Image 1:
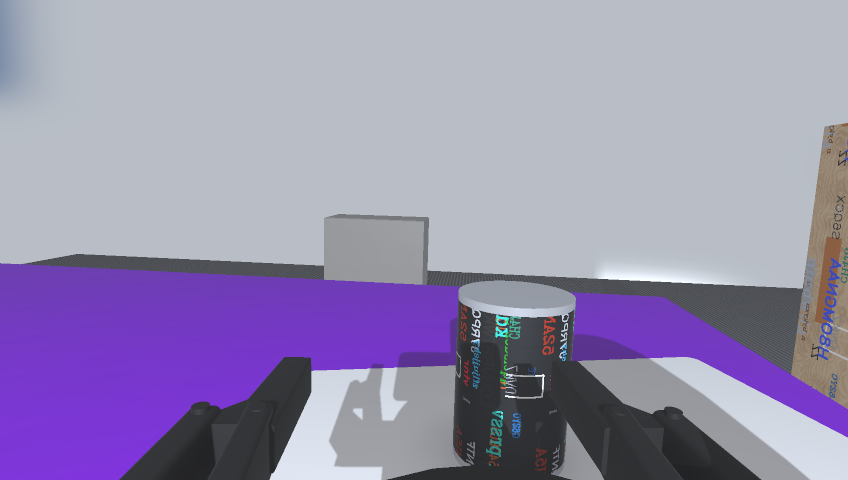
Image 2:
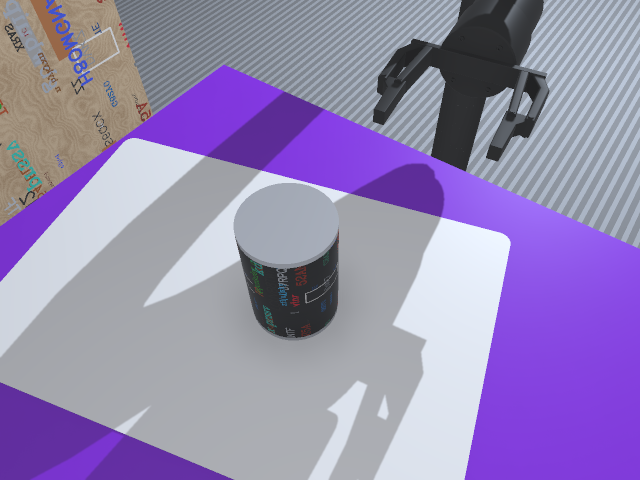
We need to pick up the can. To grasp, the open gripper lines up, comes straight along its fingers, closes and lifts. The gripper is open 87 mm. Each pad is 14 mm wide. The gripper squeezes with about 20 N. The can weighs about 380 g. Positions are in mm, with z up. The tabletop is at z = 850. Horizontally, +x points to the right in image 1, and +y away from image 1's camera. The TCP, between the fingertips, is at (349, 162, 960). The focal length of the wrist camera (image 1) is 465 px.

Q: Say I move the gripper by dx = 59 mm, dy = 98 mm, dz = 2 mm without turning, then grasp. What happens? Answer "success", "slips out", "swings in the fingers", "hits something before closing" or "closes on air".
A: slips out

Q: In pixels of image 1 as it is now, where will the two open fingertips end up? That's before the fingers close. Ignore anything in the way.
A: (456, 303) and (606, 306)

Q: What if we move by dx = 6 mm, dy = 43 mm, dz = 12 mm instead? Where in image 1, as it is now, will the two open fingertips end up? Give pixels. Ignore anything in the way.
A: (347, 310) and (540, 314)

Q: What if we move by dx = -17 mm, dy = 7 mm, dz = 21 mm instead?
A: (268, 311) and (502, 315)

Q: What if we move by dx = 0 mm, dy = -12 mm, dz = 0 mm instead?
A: (302, 391) and (560, 394)

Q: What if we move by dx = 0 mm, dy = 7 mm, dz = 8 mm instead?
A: (315, 346) and (547, 350)
